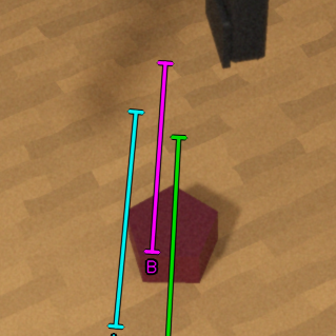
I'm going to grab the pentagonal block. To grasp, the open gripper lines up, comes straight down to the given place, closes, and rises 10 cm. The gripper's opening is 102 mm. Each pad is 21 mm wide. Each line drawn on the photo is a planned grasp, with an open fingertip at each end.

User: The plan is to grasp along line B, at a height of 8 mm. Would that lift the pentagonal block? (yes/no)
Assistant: no
